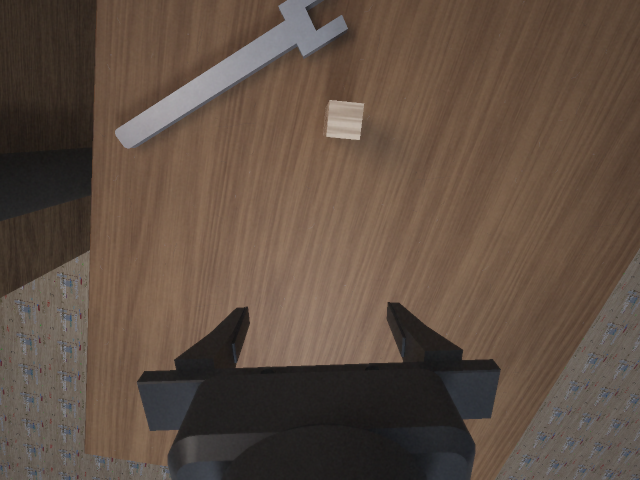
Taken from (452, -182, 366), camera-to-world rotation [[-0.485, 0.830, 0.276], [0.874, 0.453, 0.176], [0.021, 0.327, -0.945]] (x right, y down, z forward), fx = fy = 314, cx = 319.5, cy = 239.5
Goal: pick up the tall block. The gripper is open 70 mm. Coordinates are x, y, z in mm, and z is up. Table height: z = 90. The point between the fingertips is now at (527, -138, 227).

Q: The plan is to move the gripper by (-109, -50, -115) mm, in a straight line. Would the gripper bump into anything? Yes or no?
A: No

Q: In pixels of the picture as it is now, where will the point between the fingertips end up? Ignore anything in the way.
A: (327, 83)

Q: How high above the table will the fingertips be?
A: 23 mm

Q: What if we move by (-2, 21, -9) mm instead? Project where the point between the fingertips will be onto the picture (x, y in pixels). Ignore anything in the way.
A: (353, 318)

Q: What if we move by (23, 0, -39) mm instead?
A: (299, 307)

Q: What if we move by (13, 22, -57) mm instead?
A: (334, 295)

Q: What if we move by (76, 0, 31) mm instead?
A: (242, 469)

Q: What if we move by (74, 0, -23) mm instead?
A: (261, 382)

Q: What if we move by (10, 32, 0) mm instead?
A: (361, 351)

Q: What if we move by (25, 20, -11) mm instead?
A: (326, 350)

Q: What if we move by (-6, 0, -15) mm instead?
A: (322, 289)
